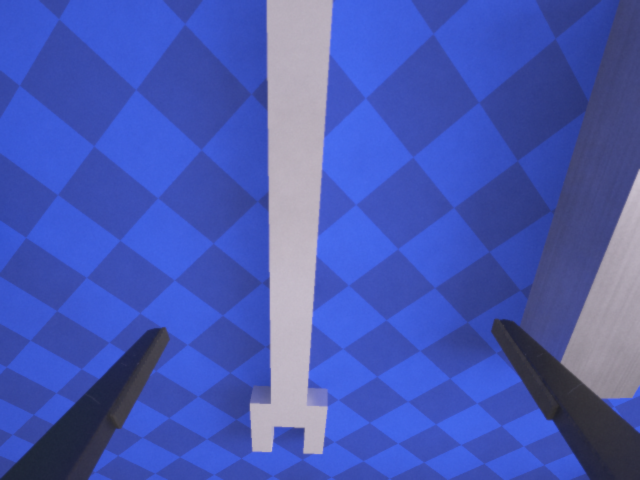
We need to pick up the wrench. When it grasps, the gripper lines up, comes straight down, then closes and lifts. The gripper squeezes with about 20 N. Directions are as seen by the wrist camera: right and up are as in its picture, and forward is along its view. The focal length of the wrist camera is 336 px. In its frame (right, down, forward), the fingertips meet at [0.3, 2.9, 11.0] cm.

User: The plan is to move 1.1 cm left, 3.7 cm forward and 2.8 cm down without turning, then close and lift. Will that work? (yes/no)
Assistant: yes

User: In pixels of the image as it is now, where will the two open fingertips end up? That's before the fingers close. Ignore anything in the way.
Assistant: [180, 374] and [422, 369]

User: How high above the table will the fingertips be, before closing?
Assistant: 0.6 cm

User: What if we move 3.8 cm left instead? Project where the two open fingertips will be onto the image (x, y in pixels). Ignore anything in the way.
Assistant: [54, 332] and [375, 324]

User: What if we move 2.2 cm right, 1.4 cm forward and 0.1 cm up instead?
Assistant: [244, 320] and [531, 313]

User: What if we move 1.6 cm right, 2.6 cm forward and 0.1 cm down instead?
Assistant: [237, 317] and [499, 311]
